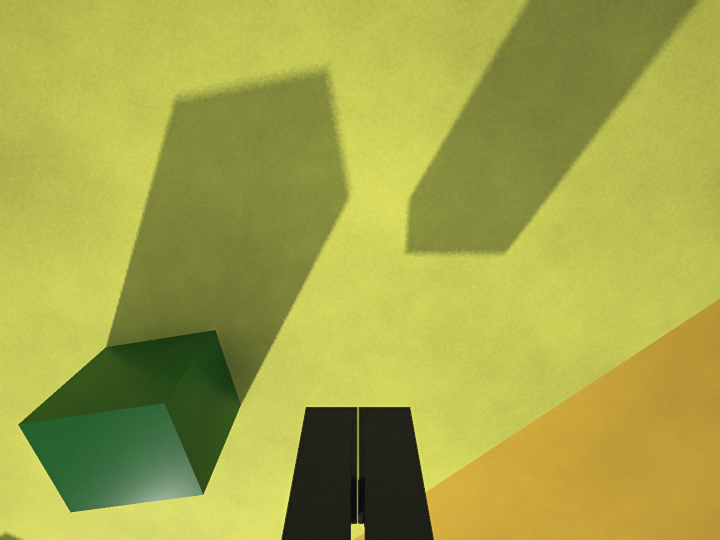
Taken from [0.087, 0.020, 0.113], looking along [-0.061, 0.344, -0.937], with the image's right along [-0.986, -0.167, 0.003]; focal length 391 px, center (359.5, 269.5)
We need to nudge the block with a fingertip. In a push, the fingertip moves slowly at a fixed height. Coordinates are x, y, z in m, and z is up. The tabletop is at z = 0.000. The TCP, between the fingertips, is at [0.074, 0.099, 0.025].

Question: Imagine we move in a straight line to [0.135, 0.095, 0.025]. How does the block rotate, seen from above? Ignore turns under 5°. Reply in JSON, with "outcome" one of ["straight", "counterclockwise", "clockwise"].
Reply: {"outcome": "counterclockwise"}

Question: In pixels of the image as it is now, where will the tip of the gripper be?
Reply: [135, 386]

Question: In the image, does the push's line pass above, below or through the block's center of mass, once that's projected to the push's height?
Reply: Above it
